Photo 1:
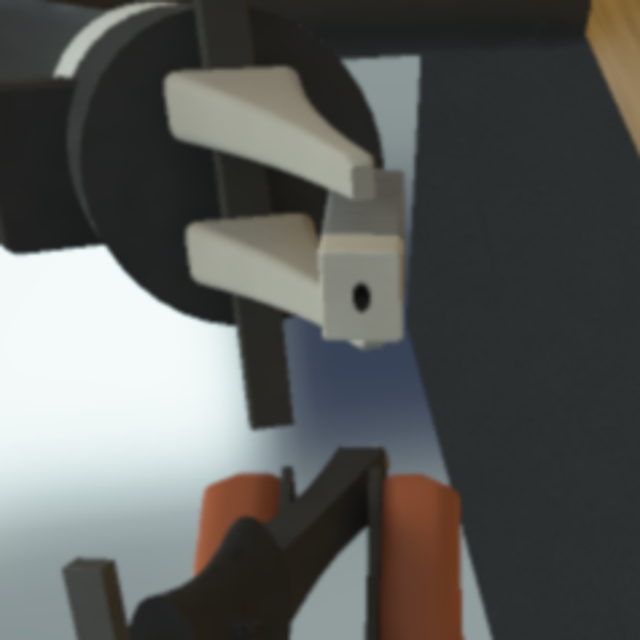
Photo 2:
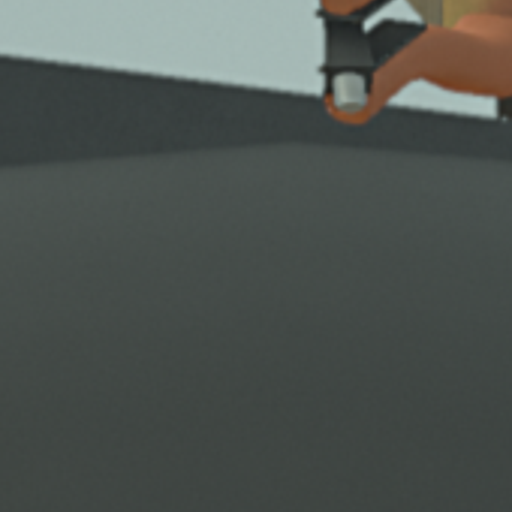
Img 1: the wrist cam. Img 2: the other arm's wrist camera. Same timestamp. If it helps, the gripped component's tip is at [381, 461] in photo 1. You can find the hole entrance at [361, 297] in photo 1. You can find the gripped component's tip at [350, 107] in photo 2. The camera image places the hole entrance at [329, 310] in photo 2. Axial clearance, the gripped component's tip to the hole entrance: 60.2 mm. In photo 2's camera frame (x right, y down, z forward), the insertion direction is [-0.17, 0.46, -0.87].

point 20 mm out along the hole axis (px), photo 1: [356, 354]
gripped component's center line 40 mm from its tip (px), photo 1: [229, 616]
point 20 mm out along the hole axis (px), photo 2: [356, 217]
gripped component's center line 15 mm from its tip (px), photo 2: [344, 40]
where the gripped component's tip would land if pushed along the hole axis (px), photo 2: [270, 346]
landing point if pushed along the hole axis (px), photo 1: [391, 257]
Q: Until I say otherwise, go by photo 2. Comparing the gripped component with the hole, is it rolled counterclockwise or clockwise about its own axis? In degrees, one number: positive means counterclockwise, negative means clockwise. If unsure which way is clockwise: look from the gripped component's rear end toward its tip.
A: 6
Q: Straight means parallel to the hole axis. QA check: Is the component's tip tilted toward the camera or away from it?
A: The tip is tilted 12° away from the camera.
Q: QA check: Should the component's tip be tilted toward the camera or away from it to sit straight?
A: The tip should be tilted 12° toward the camera.
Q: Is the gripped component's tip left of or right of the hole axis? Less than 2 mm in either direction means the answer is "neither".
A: left
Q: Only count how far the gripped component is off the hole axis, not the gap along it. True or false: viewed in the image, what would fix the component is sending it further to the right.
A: True
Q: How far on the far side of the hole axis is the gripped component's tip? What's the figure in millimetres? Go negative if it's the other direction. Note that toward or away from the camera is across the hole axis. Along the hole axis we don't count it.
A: 6
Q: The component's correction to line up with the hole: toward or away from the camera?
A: Toward
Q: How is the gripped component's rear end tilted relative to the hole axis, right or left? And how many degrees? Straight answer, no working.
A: left, 15°
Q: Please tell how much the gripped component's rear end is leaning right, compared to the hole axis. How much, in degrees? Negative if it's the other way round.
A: -15
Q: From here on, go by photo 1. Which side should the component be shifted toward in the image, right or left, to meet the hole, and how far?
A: Left, 4 mm
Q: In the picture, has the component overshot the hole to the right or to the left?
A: It has overshot to the right.
